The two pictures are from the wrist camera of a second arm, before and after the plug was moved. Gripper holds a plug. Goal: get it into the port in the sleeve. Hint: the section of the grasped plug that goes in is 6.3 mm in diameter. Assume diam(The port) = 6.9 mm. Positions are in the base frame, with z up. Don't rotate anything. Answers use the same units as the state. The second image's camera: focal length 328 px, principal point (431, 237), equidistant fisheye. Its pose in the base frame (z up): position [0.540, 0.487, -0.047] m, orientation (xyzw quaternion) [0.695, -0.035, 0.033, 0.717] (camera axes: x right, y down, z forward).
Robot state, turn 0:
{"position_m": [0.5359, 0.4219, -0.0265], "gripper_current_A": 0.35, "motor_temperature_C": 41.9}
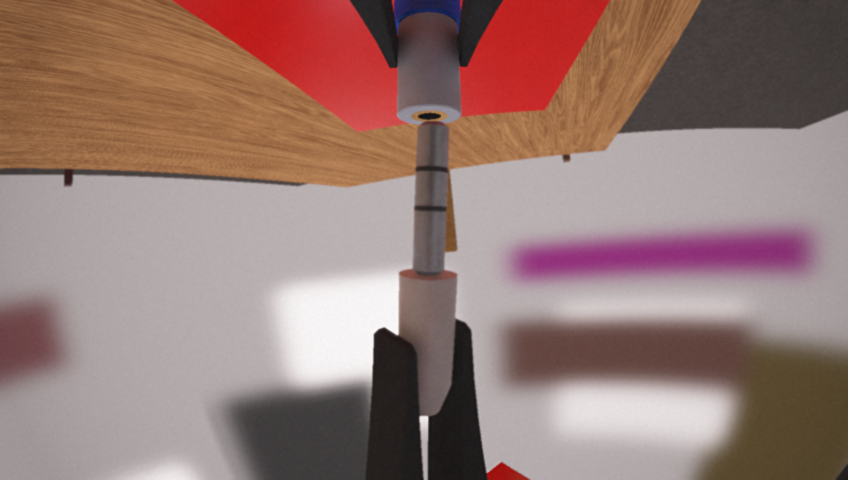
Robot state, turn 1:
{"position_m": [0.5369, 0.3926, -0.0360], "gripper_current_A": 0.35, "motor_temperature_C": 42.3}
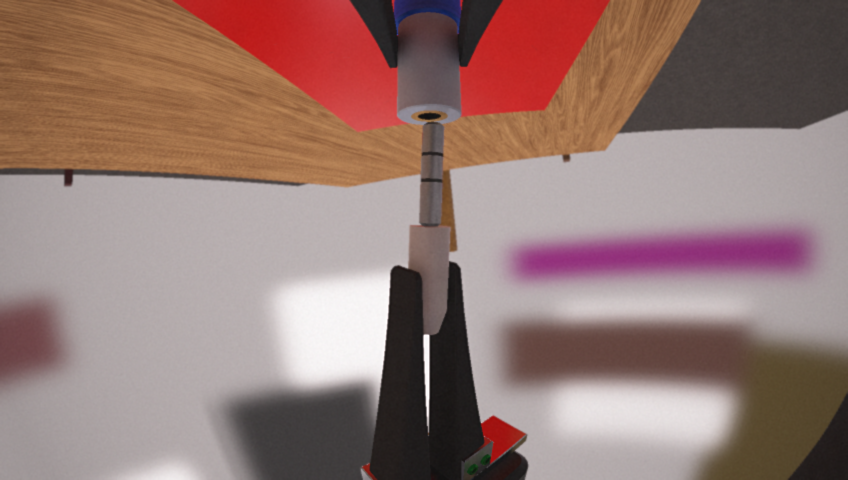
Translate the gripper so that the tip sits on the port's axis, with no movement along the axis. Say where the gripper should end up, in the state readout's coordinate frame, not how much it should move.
[0.5357, 0.3929, -0.0361]
